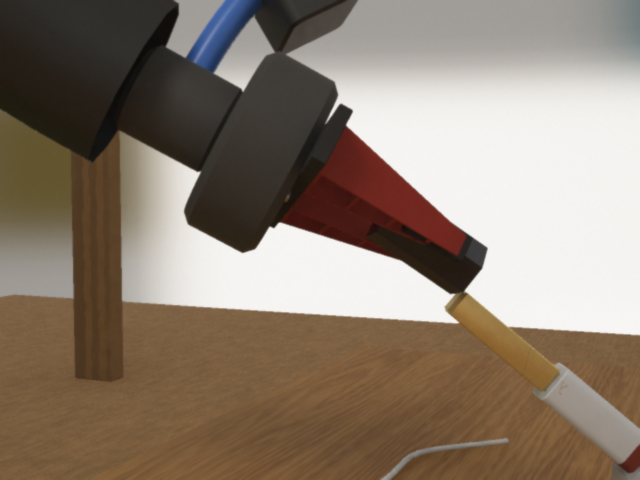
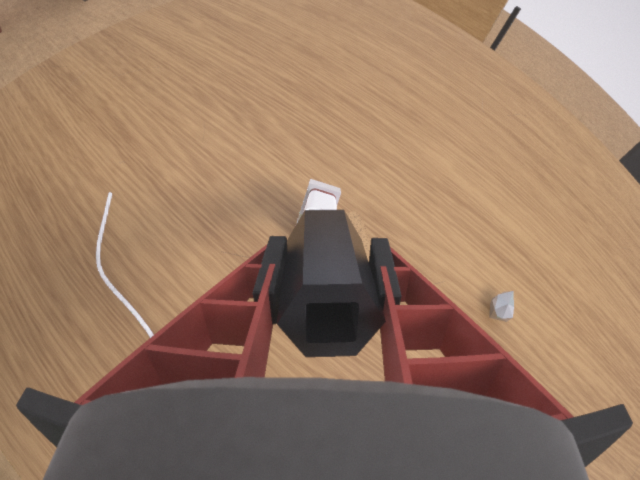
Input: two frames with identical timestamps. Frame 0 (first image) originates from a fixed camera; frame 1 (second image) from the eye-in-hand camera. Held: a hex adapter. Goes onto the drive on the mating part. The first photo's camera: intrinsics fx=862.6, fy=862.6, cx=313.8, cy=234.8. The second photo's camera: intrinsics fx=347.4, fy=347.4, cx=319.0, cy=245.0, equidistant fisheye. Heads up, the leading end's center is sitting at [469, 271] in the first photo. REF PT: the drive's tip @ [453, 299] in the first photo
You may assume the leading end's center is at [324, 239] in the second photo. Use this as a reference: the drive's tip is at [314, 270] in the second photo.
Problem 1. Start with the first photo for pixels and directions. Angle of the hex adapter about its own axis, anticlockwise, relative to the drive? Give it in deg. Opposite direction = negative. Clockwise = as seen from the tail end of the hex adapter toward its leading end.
18.0
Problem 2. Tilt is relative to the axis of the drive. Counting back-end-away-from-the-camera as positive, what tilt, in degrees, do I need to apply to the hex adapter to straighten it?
4.9 degrees
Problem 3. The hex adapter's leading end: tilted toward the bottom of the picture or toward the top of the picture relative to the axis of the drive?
Up
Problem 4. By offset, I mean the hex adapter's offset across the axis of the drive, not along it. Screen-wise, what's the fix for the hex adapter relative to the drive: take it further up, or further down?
Take it further down on the screen.
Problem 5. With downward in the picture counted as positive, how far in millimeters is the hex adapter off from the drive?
-14.2 mm
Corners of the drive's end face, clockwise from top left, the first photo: [458, 289], [463, 292], [447, 310], [443, 306]
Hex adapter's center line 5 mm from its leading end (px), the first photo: [460, 265]
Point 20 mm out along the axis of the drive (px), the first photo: [419, 271]
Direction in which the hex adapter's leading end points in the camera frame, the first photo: [0.82, 0.56, 0.13]
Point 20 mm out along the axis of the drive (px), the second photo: [311, 295]
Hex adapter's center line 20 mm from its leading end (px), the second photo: [326, 267]
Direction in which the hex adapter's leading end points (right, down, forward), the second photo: [-0.03, -0.46, 0.89]
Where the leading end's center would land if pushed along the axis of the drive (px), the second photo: [324, 237]
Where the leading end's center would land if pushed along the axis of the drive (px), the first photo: [473, 275]
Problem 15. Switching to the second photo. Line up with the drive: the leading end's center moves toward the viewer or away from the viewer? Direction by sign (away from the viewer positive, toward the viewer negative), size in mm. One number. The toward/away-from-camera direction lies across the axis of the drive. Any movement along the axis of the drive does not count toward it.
13.9
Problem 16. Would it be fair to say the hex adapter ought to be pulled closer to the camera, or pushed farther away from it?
pushed
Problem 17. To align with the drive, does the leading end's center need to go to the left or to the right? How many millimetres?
3.1 mm left
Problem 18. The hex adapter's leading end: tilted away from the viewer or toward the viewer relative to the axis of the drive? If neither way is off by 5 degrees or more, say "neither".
Toward
